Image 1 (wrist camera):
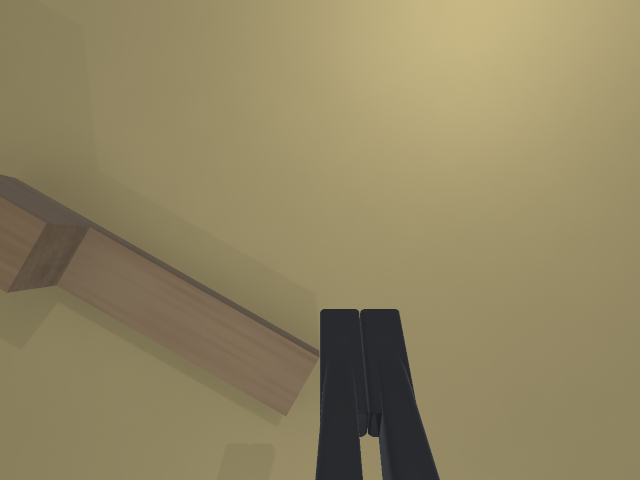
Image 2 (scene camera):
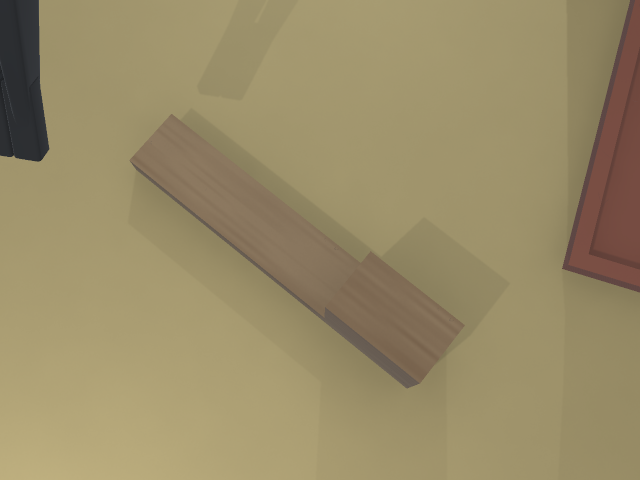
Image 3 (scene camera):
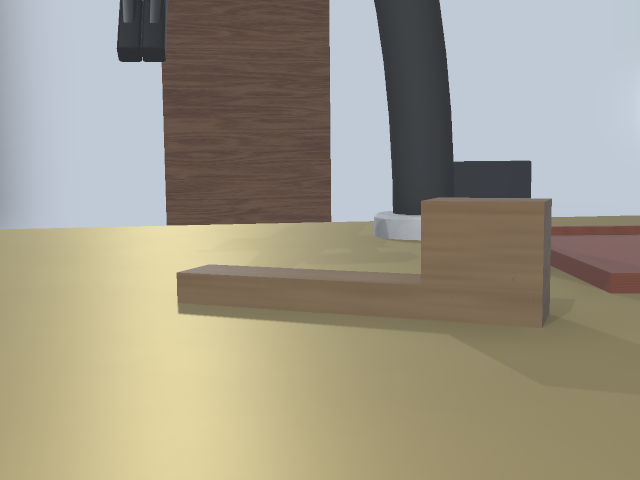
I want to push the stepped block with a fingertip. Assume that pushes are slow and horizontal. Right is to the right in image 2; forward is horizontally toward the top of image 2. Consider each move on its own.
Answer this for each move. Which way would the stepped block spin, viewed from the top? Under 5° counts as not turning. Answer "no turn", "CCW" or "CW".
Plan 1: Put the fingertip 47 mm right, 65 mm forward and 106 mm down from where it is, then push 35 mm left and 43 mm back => CCW
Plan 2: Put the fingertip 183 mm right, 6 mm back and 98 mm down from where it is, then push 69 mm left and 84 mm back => CW
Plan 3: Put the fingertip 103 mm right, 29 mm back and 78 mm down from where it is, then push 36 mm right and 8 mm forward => no turn
